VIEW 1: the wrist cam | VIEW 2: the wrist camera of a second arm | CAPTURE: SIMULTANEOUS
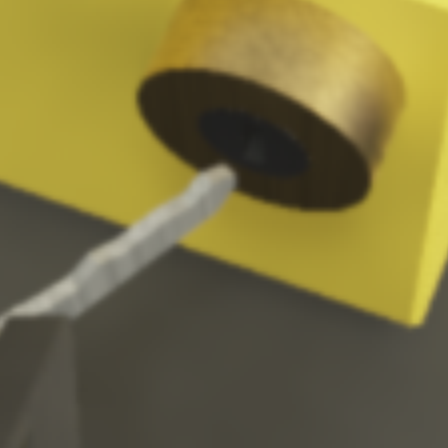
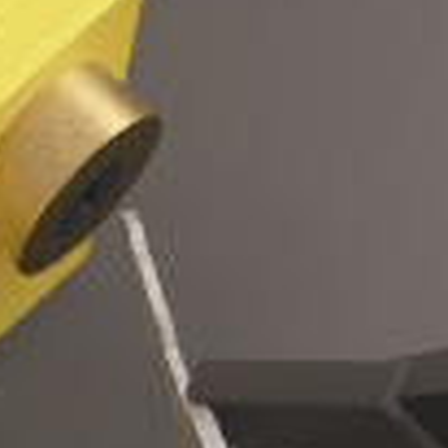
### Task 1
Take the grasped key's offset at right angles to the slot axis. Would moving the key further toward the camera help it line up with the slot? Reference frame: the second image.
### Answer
No
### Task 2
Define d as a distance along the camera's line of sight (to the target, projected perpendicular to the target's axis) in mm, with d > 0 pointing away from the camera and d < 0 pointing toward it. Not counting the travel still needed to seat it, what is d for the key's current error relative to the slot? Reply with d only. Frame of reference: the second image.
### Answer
-4.3
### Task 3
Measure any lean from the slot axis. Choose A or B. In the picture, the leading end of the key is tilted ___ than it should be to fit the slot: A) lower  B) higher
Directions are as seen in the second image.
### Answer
B
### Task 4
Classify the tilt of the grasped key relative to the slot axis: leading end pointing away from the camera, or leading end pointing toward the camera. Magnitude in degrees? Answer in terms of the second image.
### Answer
away, 12 degrees
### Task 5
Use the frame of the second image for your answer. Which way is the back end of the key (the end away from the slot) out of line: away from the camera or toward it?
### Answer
Toward it
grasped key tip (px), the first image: [229, 175]
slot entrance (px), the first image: [253, 143]
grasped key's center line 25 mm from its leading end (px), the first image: [54, 304]
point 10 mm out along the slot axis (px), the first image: [222, 214]
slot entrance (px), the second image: [90, 197]
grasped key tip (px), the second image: [127, 215]
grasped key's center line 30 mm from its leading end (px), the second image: [185, 403]
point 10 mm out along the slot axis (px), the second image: [138, 242]
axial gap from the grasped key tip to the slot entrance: 0.0071 m
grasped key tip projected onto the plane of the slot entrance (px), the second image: [92, 182]
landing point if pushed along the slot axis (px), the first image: [252, 124]
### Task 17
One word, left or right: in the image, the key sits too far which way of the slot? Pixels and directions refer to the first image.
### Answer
left
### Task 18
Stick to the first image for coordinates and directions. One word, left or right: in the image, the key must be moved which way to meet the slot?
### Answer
right
